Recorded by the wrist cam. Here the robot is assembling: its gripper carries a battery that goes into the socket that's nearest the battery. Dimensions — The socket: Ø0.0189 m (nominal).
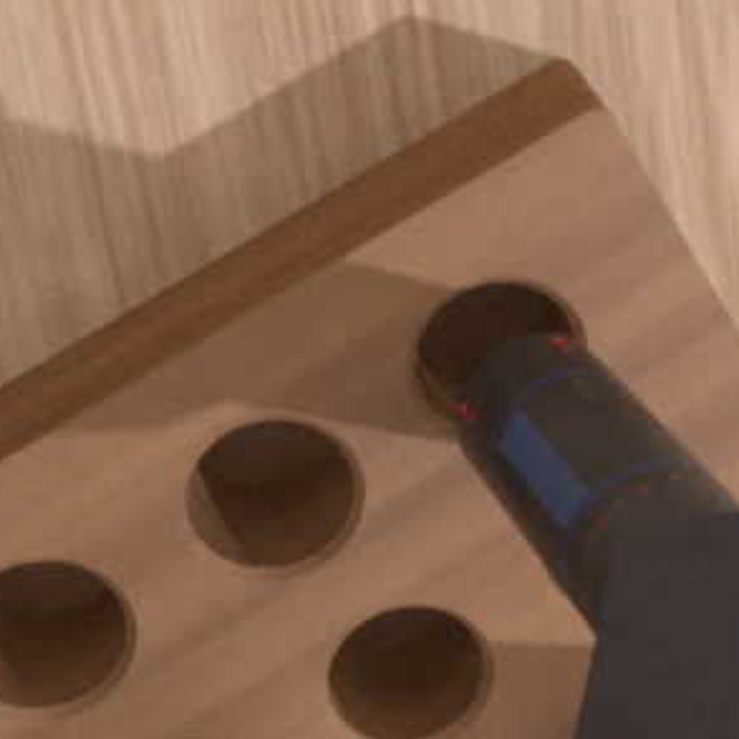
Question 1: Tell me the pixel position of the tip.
(531, 407)

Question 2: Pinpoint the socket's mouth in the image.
(498, 361)

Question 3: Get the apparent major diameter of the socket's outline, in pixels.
165 px

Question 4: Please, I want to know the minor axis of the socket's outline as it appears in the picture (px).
146 px

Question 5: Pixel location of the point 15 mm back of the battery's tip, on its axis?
(581, 466)

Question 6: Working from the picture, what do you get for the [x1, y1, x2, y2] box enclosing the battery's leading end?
[454, 331, 606, 481]

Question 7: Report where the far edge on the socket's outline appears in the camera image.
(523, 429)

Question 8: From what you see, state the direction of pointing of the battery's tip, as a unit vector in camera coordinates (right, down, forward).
[-0.44, -0.28, 0.85]

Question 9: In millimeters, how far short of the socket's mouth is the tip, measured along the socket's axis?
7.6 mm

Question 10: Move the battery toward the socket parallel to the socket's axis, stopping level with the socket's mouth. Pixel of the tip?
(520, 378)

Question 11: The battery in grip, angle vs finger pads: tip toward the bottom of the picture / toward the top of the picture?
Up

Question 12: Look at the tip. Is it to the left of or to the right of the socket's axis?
Right

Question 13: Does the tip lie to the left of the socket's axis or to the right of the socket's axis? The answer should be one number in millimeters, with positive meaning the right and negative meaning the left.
1.7

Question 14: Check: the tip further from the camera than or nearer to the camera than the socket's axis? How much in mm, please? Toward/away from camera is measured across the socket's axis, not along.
Further, 3.1 mm

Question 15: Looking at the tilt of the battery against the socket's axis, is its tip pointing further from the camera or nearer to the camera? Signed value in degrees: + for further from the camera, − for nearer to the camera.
-4

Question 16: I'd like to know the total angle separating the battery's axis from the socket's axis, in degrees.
11 degrees
